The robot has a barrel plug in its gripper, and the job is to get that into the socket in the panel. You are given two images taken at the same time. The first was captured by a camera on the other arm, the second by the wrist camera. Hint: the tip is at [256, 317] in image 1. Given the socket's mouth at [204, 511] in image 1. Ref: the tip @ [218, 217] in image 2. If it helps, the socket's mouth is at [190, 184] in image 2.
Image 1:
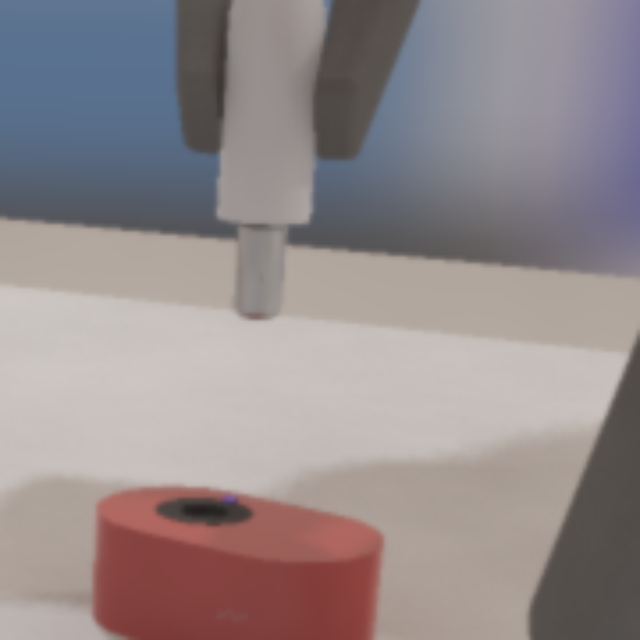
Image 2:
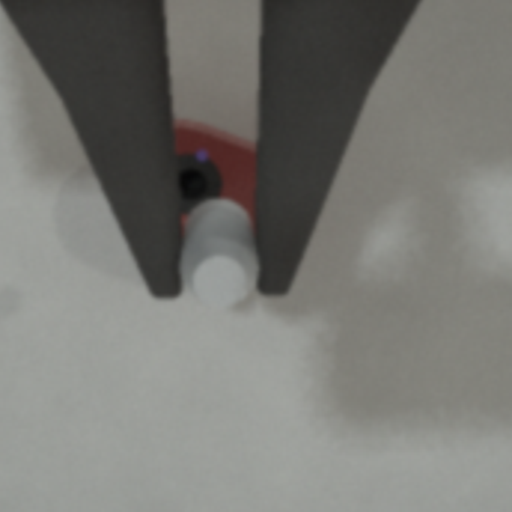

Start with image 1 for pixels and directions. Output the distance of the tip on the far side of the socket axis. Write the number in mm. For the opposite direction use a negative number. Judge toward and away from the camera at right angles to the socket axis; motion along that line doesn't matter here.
-2
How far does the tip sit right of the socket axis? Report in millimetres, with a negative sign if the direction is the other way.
5
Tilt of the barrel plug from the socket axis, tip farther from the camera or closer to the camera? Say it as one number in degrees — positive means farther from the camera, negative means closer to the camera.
0
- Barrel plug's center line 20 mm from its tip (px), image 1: [269, 134]
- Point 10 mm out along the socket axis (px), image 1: [209, 429]
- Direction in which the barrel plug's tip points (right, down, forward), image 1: [-0.03, 0.93, 0.38]
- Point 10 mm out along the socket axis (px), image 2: [189, 194]
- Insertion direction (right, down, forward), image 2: [-0.01, -0.26, 0.96]
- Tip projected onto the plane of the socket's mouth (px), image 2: [217, 191]
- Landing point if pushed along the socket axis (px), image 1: [242, 518]
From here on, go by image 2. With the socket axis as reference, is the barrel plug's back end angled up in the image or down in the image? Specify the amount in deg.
0°
